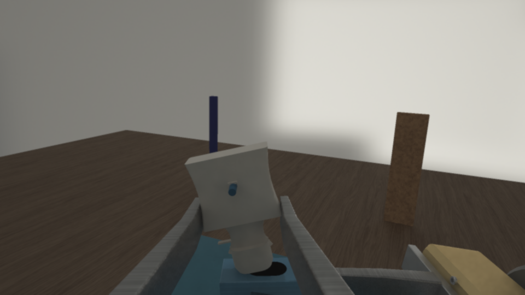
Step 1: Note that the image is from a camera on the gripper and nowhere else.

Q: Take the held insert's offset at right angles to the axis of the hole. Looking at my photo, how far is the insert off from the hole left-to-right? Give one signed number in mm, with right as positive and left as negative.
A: -6.1 mm
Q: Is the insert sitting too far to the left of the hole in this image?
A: Yes
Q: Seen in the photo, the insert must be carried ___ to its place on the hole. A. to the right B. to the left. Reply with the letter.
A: A
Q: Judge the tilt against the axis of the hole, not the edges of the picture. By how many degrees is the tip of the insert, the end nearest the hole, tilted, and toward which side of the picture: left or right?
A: 12° to the right
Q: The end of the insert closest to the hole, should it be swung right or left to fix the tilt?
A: It should be swung left.
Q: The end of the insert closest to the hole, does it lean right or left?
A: It leans right.
